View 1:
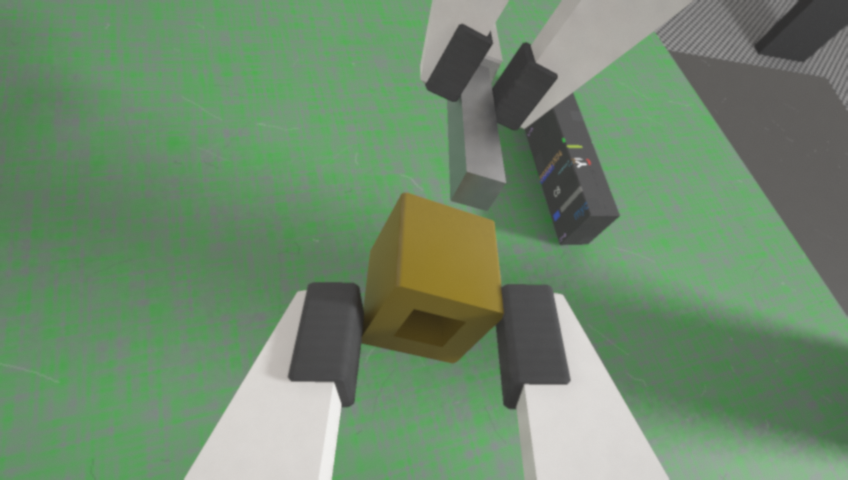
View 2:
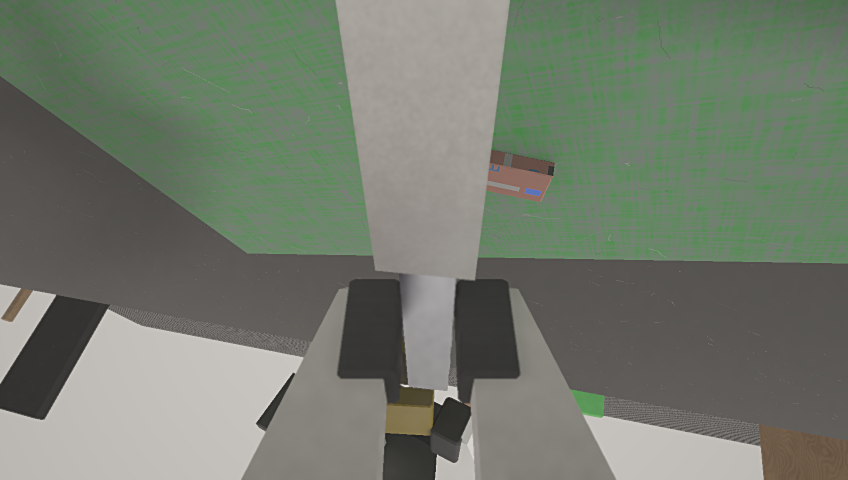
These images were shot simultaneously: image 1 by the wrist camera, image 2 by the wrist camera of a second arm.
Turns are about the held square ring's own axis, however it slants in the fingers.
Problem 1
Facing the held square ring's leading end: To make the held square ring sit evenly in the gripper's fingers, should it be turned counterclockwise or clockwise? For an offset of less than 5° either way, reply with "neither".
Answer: Clockwise
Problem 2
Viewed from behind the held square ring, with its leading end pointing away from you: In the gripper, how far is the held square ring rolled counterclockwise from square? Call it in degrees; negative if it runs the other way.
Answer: -24
